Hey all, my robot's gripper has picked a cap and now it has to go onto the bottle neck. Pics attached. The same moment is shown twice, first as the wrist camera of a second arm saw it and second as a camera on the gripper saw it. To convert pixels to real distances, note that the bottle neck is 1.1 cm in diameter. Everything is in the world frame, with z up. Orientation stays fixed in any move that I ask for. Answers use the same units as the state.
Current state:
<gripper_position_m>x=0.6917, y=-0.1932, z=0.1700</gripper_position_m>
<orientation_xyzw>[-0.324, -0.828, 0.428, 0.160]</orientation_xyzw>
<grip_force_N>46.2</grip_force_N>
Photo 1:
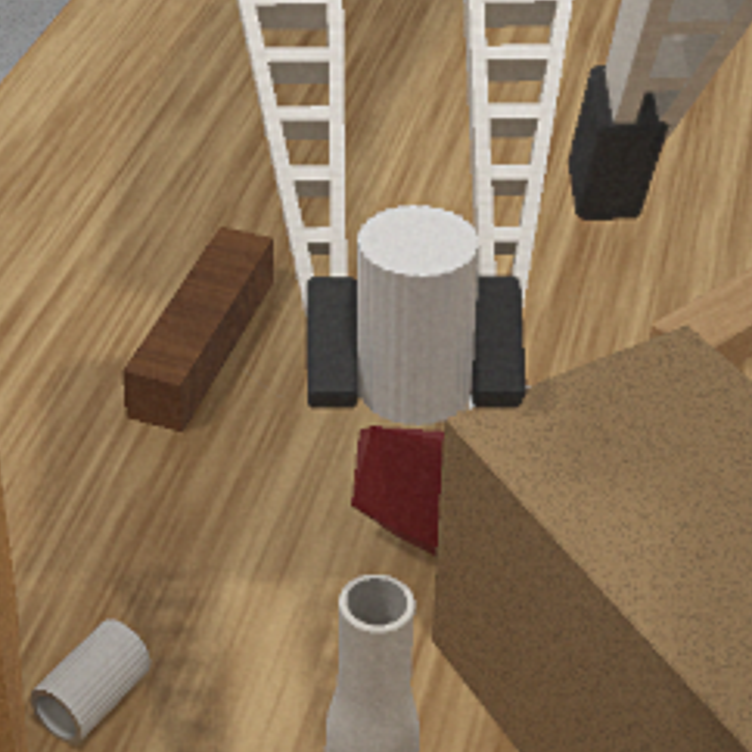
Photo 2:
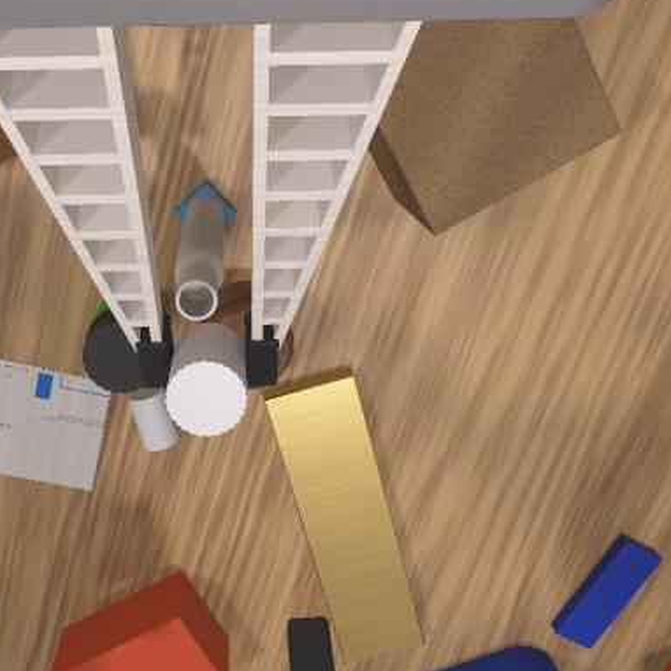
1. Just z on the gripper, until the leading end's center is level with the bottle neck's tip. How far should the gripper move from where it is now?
x=0.0000, y=0.0000, z=-0.0412
